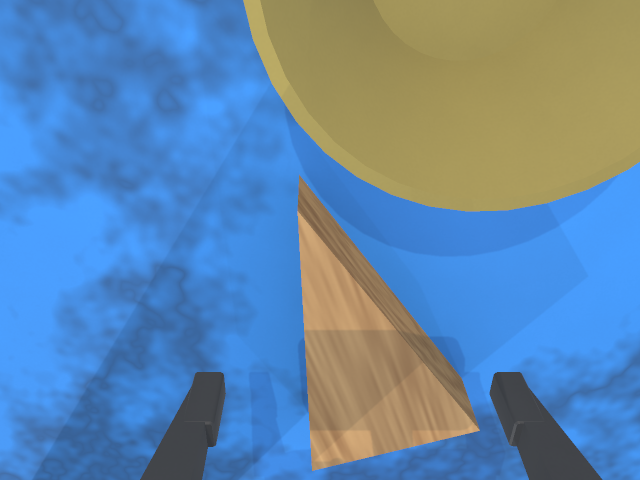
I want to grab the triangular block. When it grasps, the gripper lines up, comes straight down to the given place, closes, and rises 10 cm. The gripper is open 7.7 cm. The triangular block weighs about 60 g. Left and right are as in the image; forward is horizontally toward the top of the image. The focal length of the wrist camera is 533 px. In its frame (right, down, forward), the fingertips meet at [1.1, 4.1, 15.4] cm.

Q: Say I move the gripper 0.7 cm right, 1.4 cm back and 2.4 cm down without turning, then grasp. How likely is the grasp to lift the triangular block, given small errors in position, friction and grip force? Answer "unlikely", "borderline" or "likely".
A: borderline
